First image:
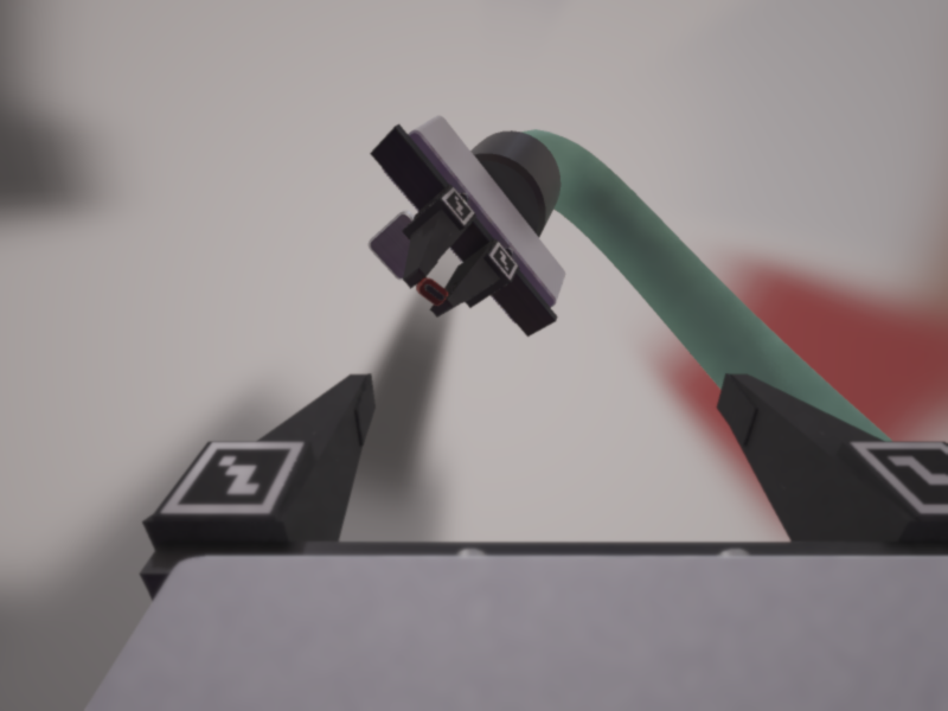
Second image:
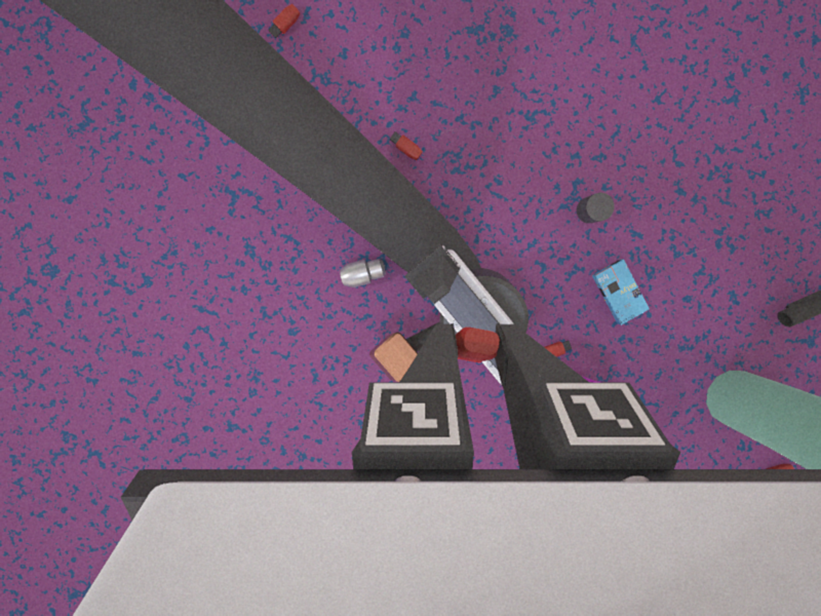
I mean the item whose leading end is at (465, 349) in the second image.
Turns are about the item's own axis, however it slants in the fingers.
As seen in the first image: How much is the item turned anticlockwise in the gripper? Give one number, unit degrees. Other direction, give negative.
10.5
